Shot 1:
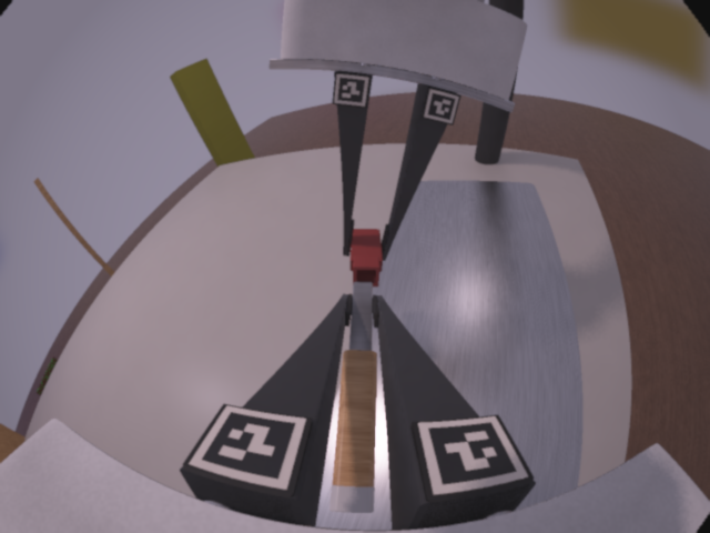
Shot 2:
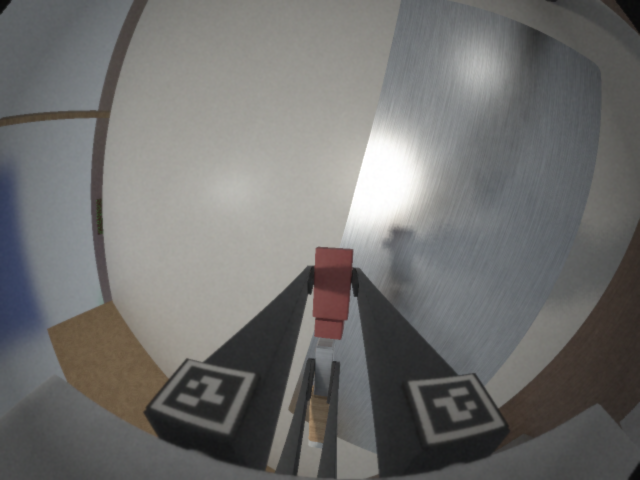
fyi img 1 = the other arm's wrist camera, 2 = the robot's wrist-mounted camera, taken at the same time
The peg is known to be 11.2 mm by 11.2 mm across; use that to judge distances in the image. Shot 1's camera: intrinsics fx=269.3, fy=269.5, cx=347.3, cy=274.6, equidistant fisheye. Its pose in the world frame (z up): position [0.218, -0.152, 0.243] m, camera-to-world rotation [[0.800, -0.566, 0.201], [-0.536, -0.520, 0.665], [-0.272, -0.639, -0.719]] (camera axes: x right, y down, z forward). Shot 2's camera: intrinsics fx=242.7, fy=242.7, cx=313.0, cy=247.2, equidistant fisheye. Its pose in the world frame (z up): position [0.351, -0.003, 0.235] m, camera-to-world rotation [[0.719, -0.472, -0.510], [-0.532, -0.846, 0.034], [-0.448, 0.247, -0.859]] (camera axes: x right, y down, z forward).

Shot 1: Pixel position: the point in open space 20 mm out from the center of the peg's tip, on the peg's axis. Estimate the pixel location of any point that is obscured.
(363, 264)
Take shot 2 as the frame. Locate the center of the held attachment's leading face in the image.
(329, 332)
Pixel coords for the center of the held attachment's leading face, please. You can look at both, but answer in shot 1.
(366, 277)
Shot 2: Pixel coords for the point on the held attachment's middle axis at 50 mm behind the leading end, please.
(334, 253)
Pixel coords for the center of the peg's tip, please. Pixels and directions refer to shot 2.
(325, 342)
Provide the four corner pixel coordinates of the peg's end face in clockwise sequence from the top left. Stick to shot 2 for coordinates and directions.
(319, 337), (334, 339), (332, 347), (316, 345)
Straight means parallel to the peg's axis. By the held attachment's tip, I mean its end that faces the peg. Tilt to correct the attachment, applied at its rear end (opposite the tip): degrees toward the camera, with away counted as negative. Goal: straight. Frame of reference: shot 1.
6°
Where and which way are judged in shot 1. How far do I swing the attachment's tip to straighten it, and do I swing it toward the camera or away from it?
6°, away from the camera
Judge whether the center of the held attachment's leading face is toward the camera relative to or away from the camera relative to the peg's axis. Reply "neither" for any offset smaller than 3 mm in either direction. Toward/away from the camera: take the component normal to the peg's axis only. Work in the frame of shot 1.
neither
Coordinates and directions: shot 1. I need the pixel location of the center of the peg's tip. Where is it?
(362, 287)
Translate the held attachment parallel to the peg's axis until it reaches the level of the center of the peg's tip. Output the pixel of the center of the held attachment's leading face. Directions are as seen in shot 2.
(328, 343)
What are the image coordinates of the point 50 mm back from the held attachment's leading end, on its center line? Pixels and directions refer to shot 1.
(366, 235)
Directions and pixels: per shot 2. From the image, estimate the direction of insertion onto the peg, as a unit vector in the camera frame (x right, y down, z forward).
[-0.03, 0.98, 0.22]
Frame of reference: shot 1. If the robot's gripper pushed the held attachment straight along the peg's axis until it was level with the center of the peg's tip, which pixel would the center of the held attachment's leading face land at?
(365, 287)
